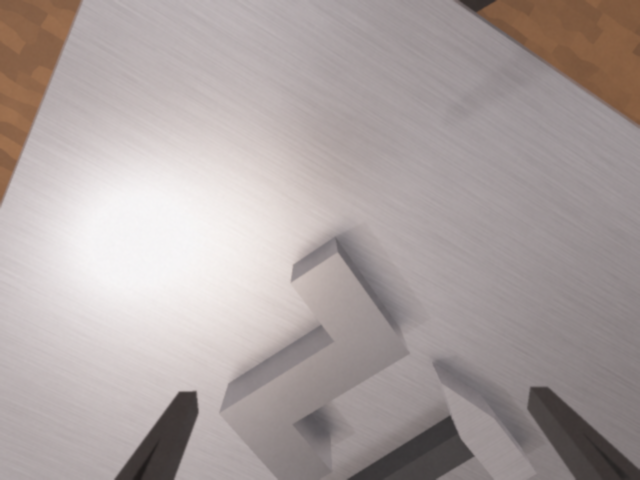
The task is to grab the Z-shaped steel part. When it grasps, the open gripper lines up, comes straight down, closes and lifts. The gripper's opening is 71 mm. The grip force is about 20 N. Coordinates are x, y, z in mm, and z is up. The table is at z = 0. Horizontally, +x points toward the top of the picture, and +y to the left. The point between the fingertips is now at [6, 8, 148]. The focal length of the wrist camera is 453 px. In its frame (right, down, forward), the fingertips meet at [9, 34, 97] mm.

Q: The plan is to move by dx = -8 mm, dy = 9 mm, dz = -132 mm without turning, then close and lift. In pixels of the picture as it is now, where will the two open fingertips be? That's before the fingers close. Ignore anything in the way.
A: [246, 250] and [388, 249]

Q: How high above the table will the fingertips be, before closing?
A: 16 mm

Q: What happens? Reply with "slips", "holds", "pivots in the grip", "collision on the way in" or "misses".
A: slips

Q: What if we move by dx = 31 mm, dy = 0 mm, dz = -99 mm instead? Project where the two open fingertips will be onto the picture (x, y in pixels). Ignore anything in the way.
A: [252, 183] and [427, 182]
